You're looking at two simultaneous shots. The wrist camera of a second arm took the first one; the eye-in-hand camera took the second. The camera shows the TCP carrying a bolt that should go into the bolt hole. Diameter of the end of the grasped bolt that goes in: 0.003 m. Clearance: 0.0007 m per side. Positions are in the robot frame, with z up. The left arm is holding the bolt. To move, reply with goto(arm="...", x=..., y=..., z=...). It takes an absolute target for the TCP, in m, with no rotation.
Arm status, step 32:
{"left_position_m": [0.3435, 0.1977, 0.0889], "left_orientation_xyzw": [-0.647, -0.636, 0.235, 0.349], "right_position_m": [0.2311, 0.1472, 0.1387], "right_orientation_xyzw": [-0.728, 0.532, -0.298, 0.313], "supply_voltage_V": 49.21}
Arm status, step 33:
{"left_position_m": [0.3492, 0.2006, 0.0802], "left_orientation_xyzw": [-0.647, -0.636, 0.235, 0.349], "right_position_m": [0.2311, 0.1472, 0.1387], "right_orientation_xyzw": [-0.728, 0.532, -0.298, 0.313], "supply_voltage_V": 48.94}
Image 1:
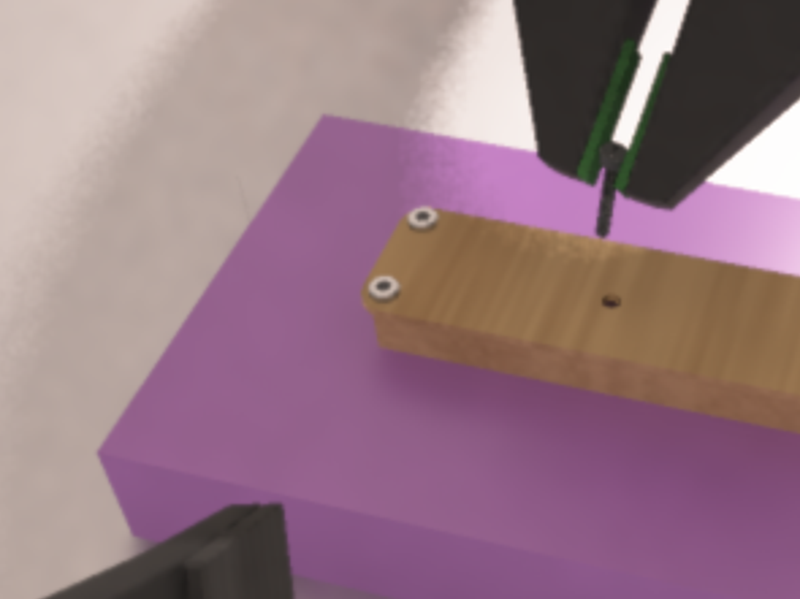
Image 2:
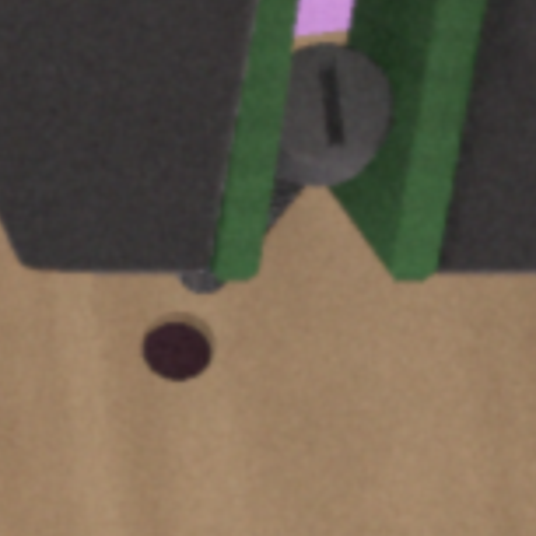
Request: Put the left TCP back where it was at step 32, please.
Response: goto(arm="left", x=0.3435, y=0.1977, z=0.0889)
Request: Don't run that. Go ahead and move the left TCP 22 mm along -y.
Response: goto(arm="left", x=0.3492, y=0.1786, z=0.0802)
